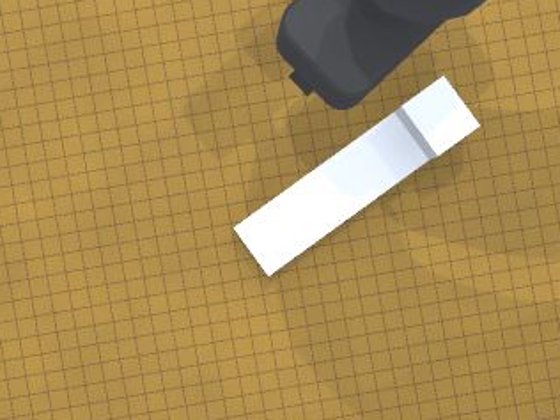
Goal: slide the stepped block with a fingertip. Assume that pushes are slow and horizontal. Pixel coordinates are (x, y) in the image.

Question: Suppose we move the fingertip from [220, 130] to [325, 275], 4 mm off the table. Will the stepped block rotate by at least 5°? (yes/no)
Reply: yes
